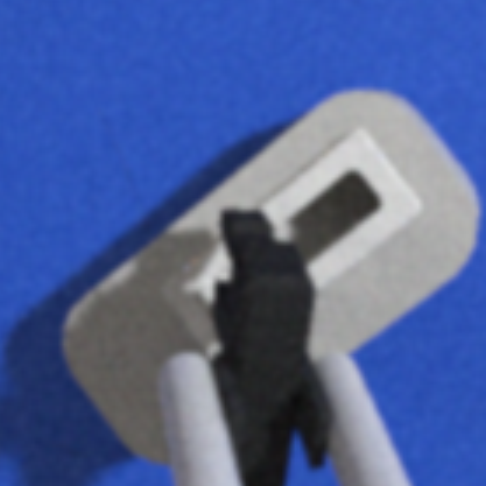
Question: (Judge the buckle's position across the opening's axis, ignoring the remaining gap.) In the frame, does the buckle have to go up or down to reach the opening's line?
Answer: It has to go up in the frame.

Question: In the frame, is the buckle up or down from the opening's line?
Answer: It's down from the line in the frame.

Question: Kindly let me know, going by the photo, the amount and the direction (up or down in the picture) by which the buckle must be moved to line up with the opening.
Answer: Up, 8 mm

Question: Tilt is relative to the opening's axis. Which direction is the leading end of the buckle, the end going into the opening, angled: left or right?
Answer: left

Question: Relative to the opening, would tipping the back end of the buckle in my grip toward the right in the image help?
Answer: No

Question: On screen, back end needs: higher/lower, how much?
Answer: Higher, 16.3°

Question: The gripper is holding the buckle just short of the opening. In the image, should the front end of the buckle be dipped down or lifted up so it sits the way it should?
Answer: down

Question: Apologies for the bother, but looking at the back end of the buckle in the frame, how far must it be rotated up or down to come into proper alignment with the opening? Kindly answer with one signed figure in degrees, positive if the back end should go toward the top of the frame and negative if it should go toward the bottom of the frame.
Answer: +16.3°

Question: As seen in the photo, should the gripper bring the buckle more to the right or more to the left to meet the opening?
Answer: It should bring it more to the right.

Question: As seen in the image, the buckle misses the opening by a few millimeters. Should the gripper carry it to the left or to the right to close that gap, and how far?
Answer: To the right, 8 mm

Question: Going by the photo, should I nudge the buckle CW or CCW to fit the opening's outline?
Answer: Nudge it 45.2° CW.

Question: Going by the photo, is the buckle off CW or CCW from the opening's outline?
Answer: It's off 45.2° CCW.
